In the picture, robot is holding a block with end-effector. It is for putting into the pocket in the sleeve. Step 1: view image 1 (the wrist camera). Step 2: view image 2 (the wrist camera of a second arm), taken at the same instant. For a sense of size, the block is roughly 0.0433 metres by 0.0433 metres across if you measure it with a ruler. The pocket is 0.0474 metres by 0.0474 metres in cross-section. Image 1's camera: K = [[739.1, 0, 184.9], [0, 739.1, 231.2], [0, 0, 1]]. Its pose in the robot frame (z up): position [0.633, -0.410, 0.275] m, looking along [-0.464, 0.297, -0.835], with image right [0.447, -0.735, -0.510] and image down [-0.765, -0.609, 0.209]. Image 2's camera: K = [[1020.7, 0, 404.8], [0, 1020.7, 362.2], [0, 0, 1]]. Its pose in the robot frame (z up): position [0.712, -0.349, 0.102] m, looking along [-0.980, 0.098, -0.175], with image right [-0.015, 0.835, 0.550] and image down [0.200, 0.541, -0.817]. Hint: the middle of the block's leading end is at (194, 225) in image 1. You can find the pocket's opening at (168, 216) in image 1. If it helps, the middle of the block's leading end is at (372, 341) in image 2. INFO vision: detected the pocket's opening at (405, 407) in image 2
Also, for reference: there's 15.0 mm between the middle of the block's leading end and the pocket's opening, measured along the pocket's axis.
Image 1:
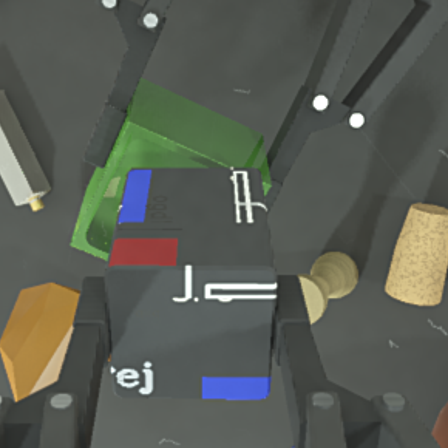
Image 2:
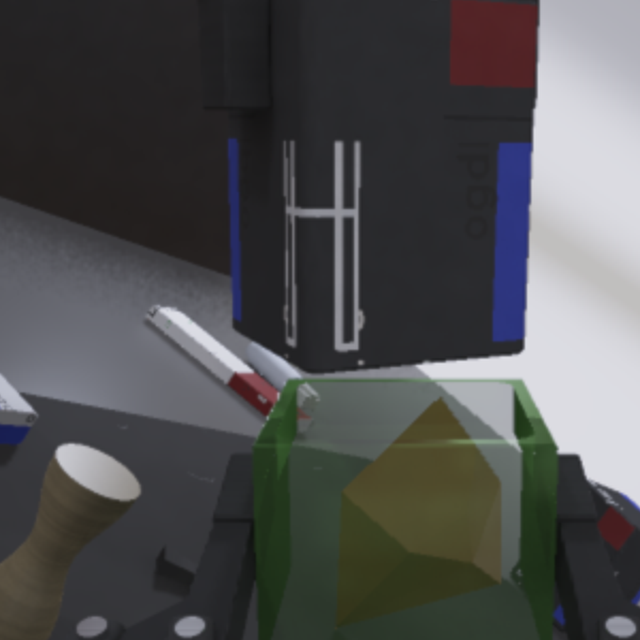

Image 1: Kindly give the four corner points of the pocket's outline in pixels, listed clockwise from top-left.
(133, 133), (259, 189), (198, 290), (81, 242)

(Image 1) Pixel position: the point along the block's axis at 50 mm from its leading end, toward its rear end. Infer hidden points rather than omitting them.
(191, 313)

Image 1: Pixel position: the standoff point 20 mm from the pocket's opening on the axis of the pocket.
(165, 246)

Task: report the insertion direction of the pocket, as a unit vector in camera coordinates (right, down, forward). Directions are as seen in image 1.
[0.02, -0.51, 0.86]

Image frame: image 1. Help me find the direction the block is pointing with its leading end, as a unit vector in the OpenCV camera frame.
[0.02, -0.49, 0.87]

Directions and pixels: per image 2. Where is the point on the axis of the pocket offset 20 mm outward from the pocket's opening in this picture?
(405, 309)

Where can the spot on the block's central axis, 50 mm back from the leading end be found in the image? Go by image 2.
(374, 68)

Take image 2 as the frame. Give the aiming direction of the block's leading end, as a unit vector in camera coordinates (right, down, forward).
[-0.01, 0.98, 0.22]

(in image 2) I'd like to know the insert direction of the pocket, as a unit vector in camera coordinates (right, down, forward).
[0.00, 0.98, 0.20]

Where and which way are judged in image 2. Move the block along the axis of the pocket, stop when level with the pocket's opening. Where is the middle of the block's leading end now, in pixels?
(373, 418)

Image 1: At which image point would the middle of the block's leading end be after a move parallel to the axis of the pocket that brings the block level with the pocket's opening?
(194, 204)

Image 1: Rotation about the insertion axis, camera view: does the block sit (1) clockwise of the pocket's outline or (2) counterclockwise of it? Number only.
2

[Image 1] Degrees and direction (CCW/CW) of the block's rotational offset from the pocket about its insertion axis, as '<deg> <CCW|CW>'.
26.2 CCW

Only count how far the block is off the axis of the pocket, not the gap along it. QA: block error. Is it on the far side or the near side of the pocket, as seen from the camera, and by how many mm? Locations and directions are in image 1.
Near side, 5.6 mm

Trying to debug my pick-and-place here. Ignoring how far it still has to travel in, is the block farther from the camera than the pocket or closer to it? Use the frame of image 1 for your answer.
Closer

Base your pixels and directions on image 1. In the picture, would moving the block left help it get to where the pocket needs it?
Yes

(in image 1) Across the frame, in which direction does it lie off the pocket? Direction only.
right

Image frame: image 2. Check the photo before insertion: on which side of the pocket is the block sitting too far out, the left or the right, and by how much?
The left, 6.3 mm

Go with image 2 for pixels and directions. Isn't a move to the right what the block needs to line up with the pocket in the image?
Yes

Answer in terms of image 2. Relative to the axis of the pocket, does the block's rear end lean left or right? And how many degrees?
right, 0.8°
